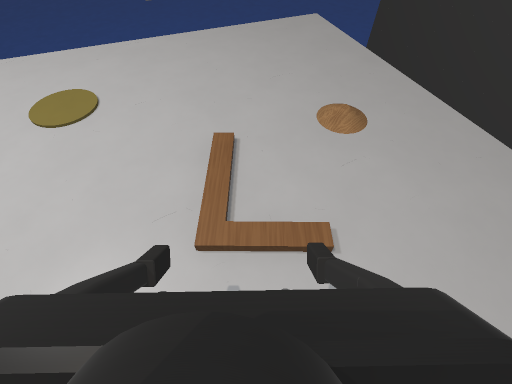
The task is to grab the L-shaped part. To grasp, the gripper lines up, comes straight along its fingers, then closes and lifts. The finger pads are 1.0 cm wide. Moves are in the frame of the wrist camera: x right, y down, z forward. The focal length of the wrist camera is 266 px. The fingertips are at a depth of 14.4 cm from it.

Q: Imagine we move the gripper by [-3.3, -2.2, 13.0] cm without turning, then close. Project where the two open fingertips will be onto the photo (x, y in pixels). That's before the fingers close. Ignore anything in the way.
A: [178, 204] and [250, 203]

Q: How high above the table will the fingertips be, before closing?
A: 1.1 cm

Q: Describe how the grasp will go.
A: It's held firmly, and lifts cleanly.
